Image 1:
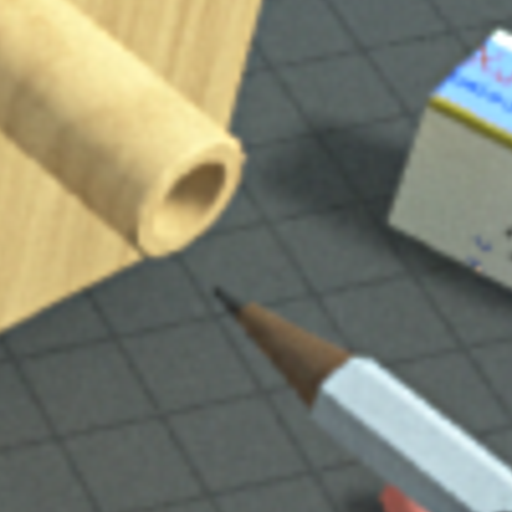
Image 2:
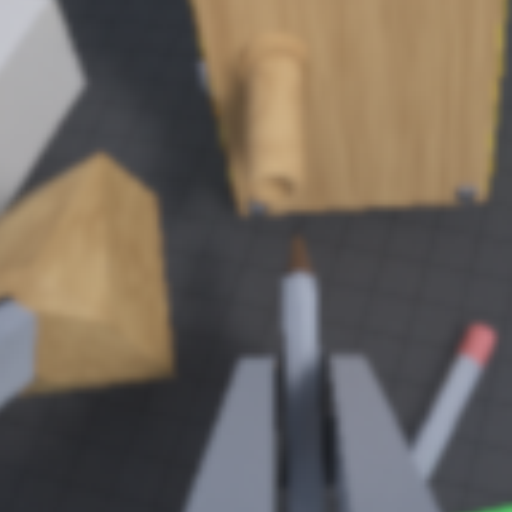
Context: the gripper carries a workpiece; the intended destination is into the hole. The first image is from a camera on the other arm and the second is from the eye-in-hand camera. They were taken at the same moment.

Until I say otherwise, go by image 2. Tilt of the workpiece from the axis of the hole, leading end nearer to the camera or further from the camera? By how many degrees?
2 deg further
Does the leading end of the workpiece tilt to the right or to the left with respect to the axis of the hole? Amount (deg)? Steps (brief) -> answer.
Leading end at [297, 225]
50 mm back along its center line: [304, 430]
If it were straight, that would be at [301, 434]
The difference has a component of 2.2 px to the right
At about 5.14 px/mm, that's 2.2 / 5.14 = 0.4 mm
Its rear end leans asin(0.4 / 50) = 0° that way
So: 0 deg
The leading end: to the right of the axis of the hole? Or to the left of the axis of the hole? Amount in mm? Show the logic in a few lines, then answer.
Leading end at [297, 225], hole at [275, 188]
Gap along the axis ≈ 2.2 mm
Pushed straight in, it lands at [297, 217]
Its miss has a component of 21.2 px to the right
Scale that way ≈ 4.65 px/mm
Offset = 21.2 / 4.65 = 4.6 mm
So: 4.6 mm right
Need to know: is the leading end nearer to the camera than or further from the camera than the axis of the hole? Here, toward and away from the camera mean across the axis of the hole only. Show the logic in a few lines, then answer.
Image 2: leading end at [297, 225], hole at [275, 188]
Image 1: leading end at [215, 288], hole at [190, 199]
Let g be the gap along the axis, d the offset away from image 2's camera, and s the offset to the right in image 2
s ≈ 4.6 mm
In image 2 it looks 8.0 mm out along the axis: 0.79 g + 0.61 d - 0.01 s = 8.0
In image 1 it looks 4.4 mm across the axis (down is positive): 0.72 d - 0.69 s = 4.4
Solving: g = 2.1 mm, d = 10.5 mm
So: further
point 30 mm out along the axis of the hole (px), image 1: [443, 415]
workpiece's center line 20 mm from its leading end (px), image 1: [380, 421]
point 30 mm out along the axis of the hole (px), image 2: [276, 310]
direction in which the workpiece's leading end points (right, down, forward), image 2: [-0.01, -0.88, 0.48]
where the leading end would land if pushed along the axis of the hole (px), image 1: [198, 274]
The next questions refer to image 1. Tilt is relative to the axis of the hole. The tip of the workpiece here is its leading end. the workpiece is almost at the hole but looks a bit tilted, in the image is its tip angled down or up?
its tip is angled down.
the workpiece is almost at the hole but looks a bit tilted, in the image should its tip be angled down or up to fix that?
its tip should be angled up.
